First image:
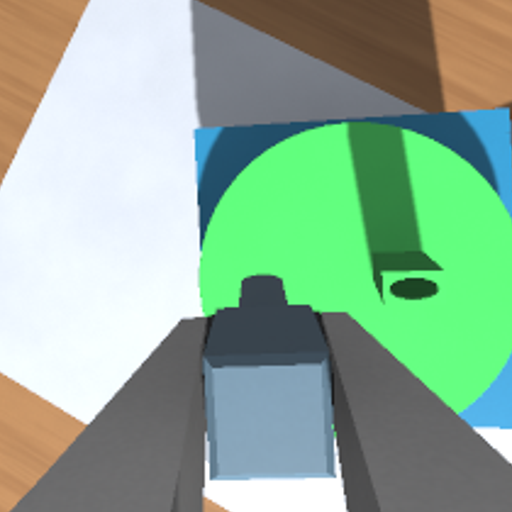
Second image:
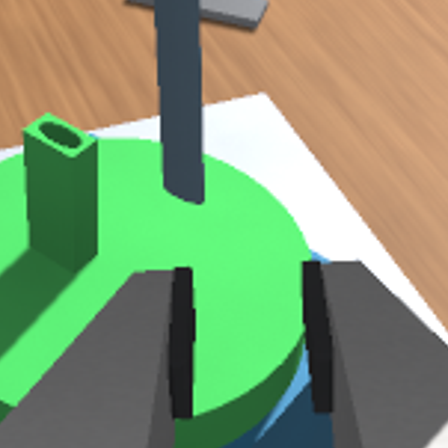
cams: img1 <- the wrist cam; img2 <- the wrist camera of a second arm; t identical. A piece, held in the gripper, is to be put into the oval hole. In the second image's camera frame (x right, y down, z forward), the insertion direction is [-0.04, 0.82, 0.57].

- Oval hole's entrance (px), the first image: (413, 288)
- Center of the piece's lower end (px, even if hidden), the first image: (261, 281)
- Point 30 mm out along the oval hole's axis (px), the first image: (434, 316)
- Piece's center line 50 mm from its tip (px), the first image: (264, 333)
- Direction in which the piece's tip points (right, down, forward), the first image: [0.07, -0.01, 1.00]
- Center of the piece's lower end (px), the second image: (183, 196)
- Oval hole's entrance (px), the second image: (59, 134)
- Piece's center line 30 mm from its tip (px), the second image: (178, 62)
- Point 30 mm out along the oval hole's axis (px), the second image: (57, 14)
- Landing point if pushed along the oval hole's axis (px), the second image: (182, 216)
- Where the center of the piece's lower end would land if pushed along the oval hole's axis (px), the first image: (263, 277)

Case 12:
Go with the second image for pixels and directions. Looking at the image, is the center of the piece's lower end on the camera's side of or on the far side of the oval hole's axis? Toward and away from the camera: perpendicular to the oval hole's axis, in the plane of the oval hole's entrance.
Camera's side

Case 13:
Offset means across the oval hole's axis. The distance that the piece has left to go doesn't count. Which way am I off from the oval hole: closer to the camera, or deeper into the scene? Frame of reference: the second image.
Closer to the camera.

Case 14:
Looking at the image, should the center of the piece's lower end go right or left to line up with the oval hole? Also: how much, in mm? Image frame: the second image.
Left, 25.0 mm

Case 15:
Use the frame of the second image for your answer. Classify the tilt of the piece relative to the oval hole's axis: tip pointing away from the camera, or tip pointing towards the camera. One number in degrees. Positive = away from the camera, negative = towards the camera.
-3.6

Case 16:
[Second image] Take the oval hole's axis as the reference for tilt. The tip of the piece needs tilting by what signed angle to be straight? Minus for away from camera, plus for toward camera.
-3.6°

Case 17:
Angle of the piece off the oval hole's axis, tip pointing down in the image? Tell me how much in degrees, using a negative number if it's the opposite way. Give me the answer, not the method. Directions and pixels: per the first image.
0.3

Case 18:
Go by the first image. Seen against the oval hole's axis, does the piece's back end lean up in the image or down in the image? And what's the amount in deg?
Up, 0.3°

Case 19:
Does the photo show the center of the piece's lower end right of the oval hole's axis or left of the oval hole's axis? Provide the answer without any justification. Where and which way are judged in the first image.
Left

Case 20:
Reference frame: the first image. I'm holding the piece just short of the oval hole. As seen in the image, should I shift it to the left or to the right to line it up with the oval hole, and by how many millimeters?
To the right, 34.9 mm
